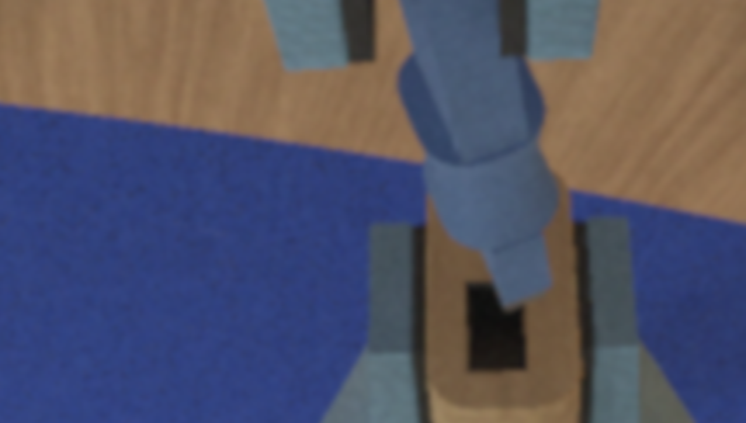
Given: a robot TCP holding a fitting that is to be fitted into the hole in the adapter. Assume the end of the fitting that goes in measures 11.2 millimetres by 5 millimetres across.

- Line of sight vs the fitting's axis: 27 deg
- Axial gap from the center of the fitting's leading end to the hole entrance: 13 mm
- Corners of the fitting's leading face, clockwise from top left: (475, 237), (512, 224), (544, 296), (506, 311)
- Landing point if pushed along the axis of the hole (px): (510, 324)
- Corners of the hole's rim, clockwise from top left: (468, 284), (520, 282), (523, 367), (470, 369)

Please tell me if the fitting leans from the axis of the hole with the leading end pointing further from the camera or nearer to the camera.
Further

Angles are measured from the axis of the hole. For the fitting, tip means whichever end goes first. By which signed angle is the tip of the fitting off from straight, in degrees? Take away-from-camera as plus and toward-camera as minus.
+8°

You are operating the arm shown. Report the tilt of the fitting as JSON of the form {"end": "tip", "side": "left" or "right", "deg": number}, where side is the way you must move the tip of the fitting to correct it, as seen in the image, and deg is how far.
{"end": "tip", "side": "left", "deg": 5}

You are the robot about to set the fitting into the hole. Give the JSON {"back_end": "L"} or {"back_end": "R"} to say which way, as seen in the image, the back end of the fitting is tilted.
{"back_end": "L"}

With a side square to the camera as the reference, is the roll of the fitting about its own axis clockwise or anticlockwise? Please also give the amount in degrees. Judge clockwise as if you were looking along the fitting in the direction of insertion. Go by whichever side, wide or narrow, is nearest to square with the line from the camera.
10 deg anticlockwise

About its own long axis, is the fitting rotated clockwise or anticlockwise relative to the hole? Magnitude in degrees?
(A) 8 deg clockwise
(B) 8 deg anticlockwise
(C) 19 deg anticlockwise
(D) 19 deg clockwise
C

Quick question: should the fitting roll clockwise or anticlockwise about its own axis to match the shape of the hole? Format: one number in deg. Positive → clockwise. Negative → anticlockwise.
19

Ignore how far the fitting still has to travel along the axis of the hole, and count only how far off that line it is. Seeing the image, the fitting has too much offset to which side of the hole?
The right

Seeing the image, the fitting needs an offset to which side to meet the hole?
The left
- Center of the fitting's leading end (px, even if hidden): (509, 267)
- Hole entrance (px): (495, 325)
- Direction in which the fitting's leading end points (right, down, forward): [0.15, 0.24, 0.96]
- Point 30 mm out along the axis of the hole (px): (490, 179)
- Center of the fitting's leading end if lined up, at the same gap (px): (493, 267)
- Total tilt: 9 deg
